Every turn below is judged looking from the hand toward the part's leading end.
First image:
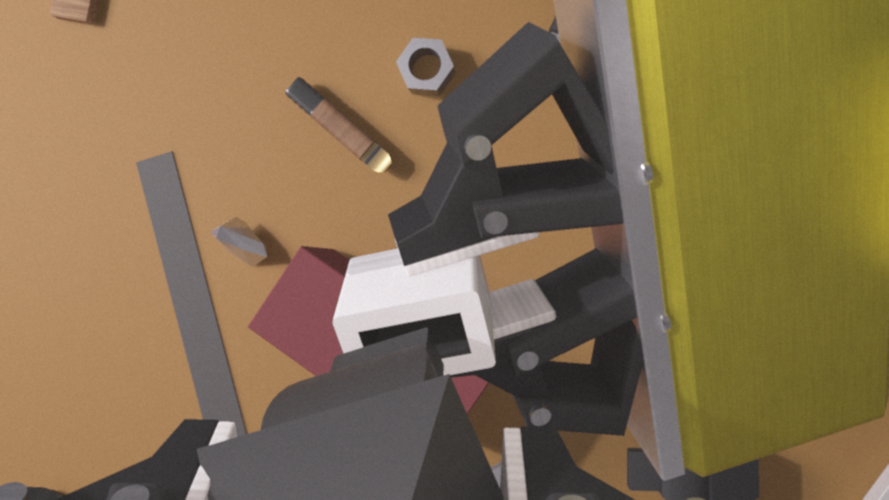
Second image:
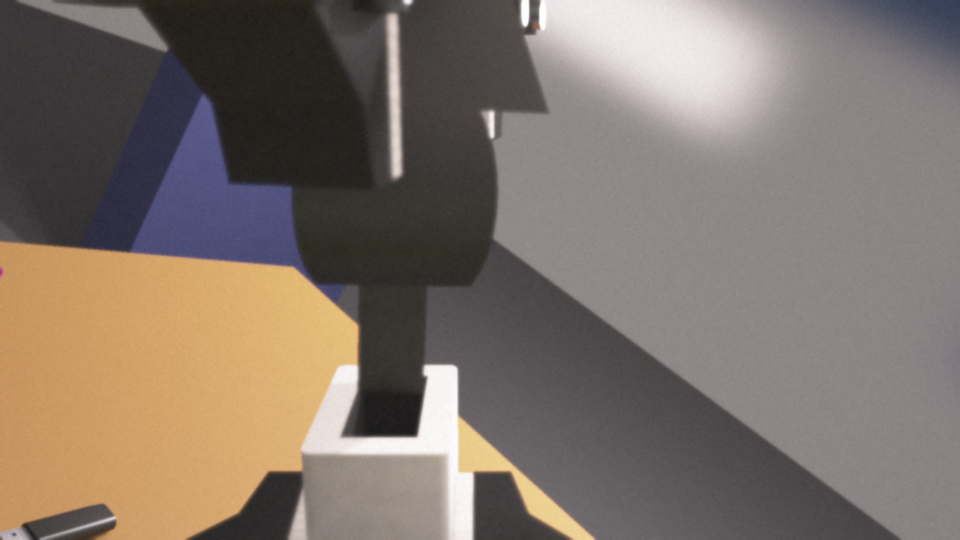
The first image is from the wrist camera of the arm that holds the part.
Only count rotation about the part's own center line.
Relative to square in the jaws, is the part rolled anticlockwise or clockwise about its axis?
Anticlockwise

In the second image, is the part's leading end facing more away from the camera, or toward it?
Away

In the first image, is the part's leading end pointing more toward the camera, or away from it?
Away

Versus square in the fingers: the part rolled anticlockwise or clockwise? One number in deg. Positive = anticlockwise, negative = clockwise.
+21.2
